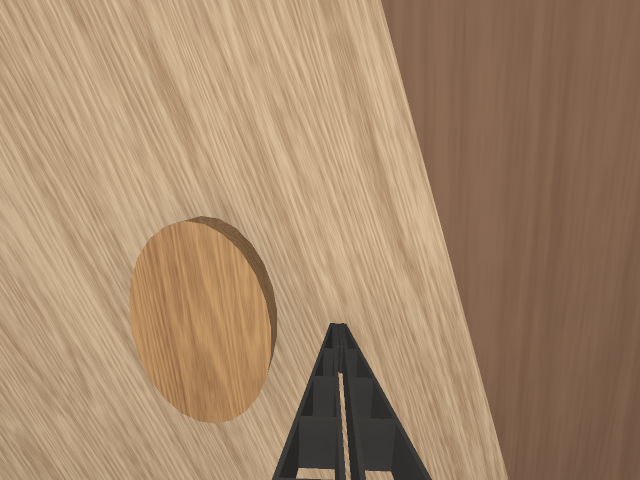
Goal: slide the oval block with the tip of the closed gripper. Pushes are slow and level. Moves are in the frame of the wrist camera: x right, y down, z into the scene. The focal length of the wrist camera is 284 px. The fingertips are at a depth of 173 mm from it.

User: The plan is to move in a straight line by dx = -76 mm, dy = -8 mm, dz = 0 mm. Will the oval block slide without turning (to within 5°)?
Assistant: Yes.
